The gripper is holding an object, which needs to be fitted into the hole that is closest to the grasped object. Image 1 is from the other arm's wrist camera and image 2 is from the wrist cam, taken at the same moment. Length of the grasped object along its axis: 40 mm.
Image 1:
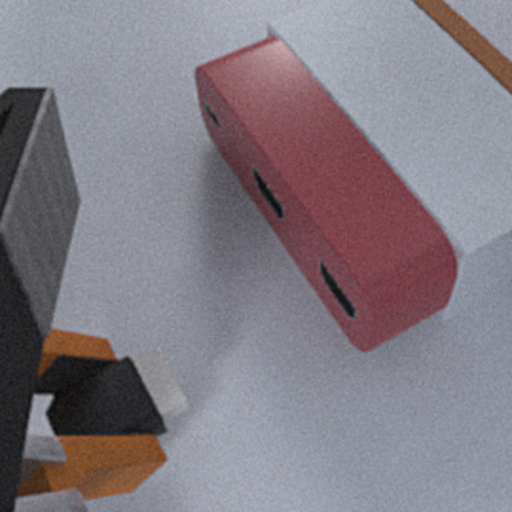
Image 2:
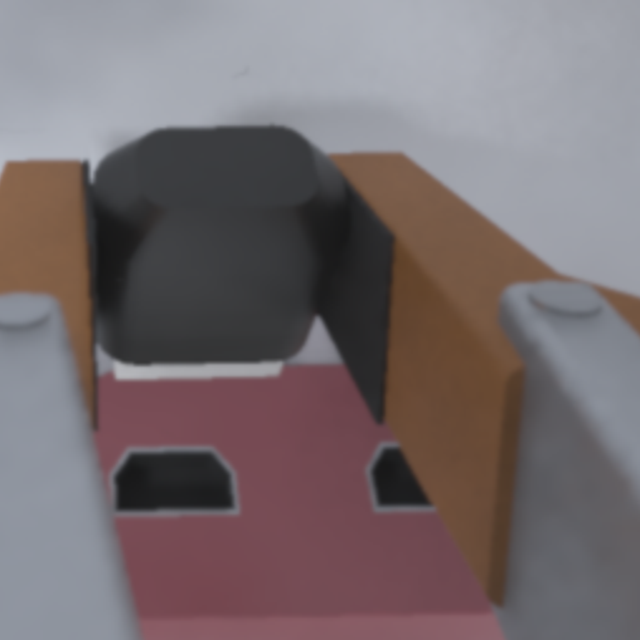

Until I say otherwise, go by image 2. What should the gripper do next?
Move the object 0.9 mm right and 0.7 mm away from the camera. Then slide it straight in.
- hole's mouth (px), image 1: (337, 292)
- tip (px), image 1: (174, 379)
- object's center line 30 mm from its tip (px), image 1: (86, 424)
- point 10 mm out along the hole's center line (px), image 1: (310, 306)
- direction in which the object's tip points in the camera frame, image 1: [0.86, -0.42, 0.28]
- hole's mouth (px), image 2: (172, 480)
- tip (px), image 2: (192, 341)
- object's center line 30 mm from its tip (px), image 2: (215, 218)
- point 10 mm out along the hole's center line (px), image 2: (176, 461)
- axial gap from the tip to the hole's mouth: 58.0 mm
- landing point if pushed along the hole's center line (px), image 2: (167, 483)
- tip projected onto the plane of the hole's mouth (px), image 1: (339, 293)

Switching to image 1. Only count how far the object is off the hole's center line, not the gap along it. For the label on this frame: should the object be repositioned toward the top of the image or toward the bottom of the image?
Top

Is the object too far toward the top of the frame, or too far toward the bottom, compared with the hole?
Too far toward the bottom
